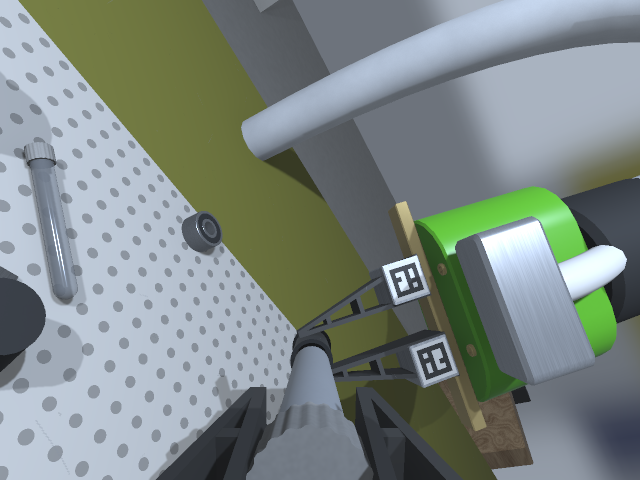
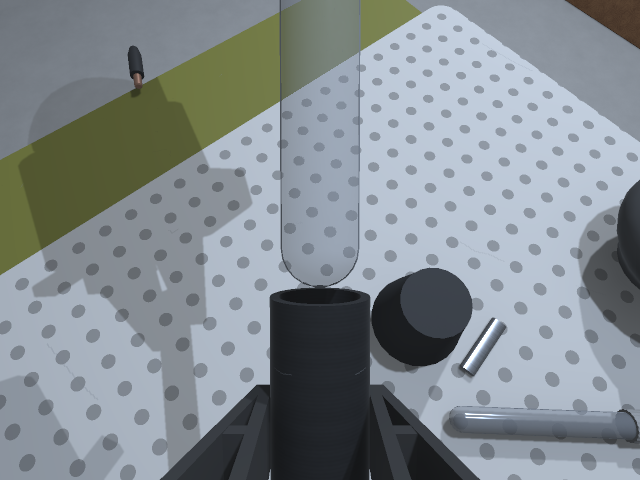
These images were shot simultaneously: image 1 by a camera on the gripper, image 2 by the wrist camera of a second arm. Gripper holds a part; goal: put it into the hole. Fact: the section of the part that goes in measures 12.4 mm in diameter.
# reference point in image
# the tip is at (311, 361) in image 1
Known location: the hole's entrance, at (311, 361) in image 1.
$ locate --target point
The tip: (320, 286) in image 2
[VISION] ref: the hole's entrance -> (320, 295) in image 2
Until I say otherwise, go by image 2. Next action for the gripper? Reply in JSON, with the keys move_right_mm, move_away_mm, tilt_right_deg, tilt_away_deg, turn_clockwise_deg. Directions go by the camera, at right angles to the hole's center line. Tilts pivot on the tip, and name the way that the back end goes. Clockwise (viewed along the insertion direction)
{"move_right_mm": 0.0, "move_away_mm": 0.0, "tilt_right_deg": 0, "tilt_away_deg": 0, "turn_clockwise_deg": 0}
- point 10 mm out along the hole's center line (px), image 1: (311, 365)
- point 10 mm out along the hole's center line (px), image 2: (320, 232)
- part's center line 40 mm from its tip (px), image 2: (320, 28)
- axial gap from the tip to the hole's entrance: 1 mm
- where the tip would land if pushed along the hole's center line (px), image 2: (320, 295)
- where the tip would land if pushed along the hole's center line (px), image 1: (311, 361)
